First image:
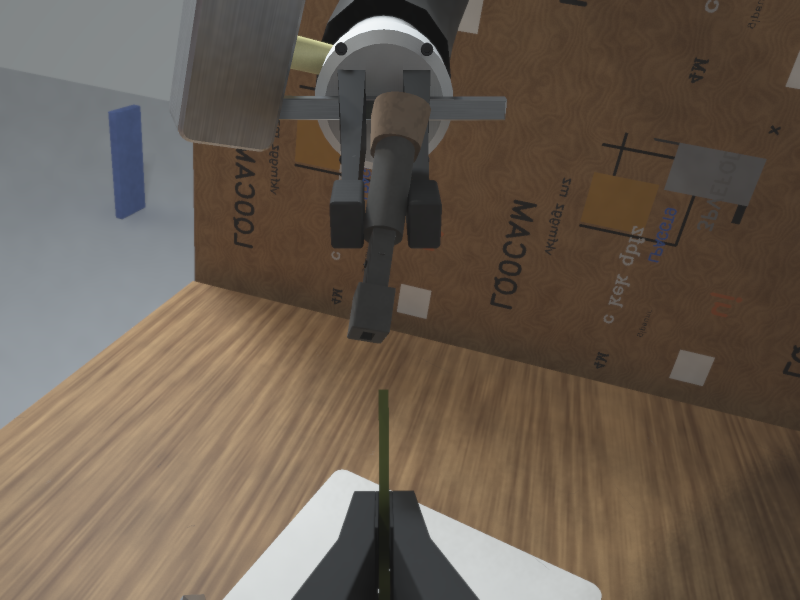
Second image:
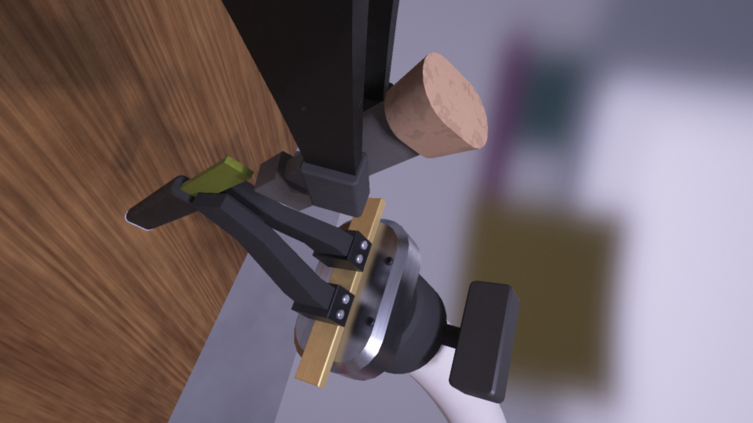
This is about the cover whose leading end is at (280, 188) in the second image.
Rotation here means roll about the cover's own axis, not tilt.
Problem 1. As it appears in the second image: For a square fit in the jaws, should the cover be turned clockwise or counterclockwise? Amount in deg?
7.8° clockwise
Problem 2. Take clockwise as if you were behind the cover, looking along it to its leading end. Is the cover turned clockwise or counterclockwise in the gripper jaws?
Counterclockwise
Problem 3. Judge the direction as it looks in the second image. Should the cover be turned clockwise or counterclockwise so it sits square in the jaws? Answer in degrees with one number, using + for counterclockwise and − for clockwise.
-7.8
